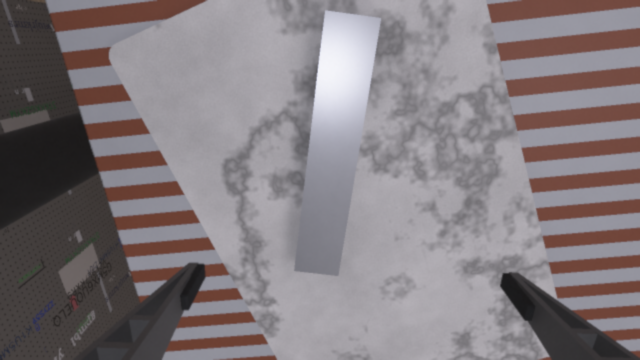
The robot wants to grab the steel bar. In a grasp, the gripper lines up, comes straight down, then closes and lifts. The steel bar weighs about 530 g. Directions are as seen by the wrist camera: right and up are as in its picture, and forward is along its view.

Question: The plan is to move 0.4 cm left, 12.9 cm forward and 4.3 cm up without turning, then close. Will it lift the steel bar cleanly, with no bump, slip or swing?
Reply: Yes

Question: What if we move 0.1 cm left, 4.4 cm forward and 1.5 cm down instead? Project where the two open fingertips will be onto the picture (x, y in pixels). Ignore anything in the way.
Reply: (234, 282) and (445, 288)

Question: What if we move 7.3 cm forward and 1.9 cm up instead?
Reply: (251, 193) and (428, 198)

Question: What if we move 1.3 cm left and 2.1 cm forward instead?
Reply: (187, 255) and (434, 262)

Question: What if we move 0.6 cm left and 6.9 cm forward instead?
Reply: (237, 235) and (418, 241)
